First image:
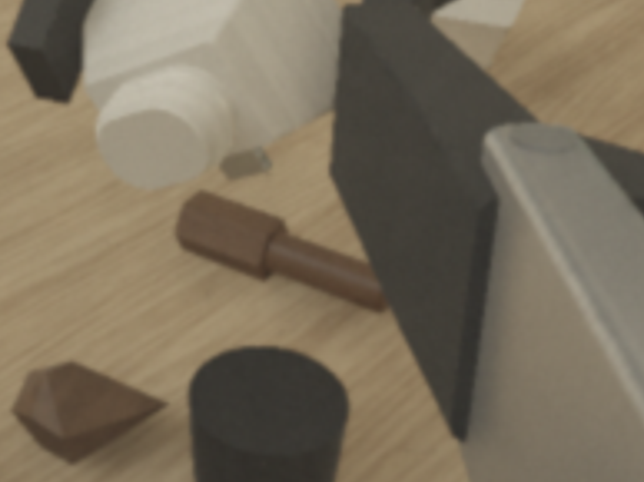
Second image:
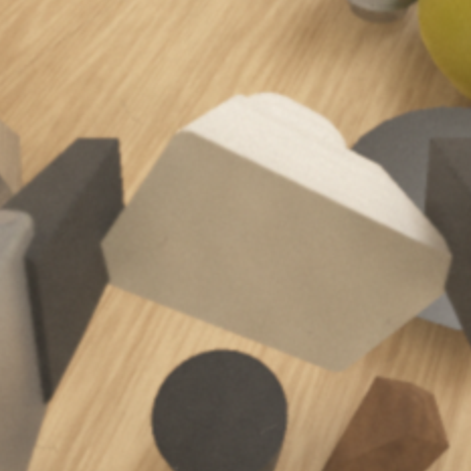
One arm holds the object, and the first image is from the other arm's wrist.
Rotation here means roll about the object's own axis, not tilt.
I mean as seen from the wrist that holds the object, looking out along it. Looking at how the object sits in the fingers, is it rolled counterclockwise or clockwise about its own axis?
clockwise
